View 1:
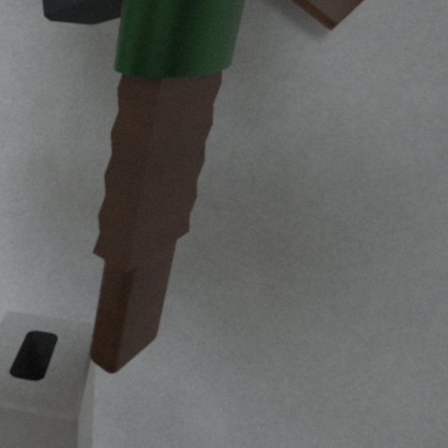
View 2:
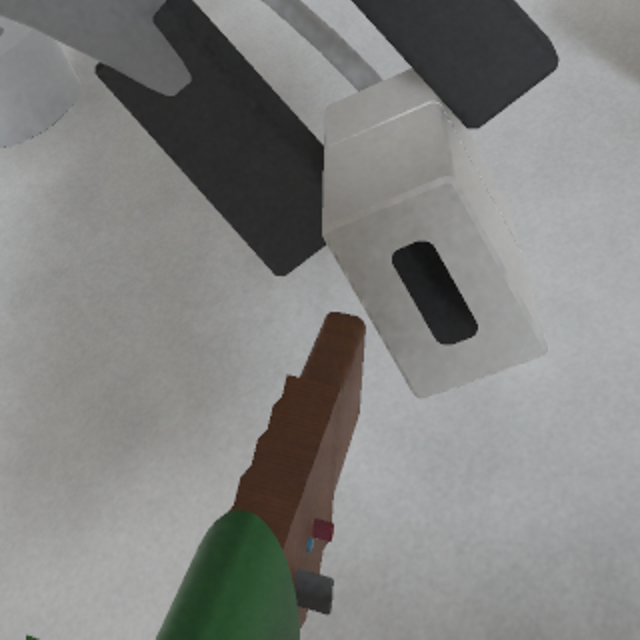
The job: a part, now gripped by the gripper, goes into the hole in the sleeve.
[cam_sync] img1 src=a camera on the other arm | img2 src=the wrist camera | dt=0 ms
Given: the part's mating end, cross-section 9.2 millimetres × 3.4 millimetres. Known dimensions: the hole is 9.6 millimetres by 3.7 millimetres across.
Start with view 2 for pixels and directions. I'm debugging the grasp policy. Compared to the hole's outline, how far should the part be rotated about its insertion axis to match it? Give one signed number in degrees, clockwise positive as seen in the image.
-31°

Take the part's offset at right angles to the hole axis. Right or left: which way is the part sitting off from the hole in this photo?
left

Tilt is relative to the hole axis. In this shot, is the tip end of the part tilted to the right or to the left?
It's tilted to the right.

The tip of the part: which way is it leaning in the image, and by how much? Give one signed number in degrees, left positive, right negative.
-10°

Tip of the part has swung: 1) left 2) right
2

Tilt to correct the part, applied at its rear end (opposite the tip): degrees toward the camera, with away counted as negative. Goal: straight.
-8°

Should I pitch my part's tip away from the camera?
No.

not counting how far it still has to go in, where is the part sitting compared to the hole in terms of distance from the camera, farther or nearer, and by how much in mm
farther, 5.6 mm

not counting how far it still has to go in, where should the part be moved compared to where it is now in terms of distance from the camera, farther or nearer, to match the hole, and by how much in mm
nearer, 5.6 mm
